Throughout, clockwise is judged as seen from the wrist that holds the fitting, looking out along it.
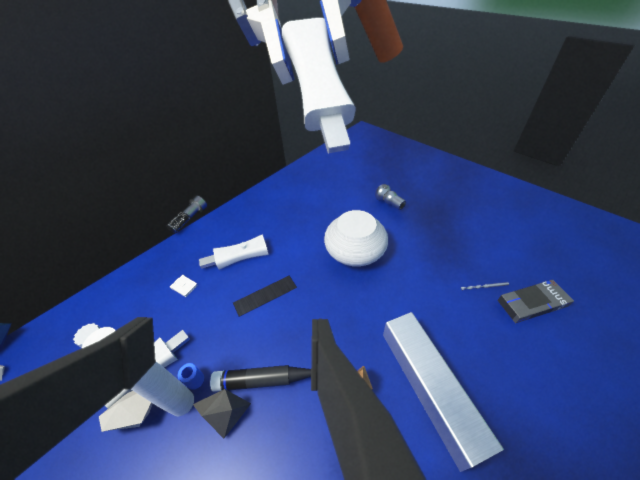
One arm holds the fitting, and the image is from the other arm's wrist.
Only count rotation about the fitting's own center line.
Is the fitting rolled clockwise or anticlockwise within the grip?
anticlockwise
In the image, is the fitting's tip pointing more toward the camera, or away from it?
toward
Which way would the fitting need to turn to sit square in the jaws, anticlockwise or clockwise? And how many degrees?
17.3° clockwise
